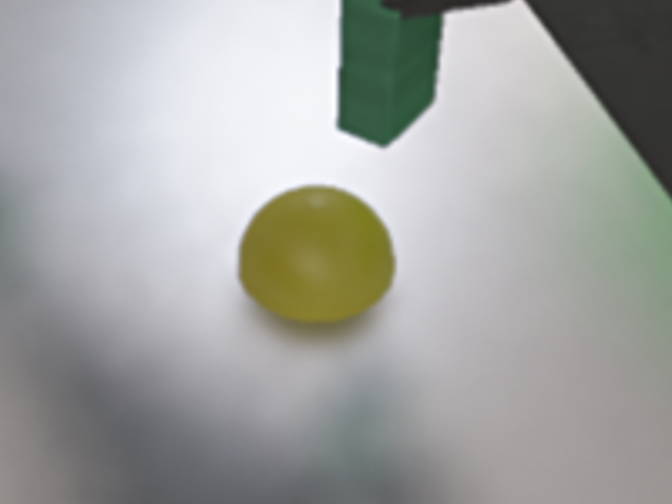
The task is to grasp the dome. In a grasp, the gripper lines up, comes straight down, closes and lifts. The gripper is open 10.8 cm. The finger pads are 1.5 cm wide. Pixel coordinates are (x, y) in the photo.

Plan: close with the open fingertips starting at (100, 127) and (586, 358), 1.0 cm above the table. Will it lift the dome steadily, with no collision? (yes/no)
no
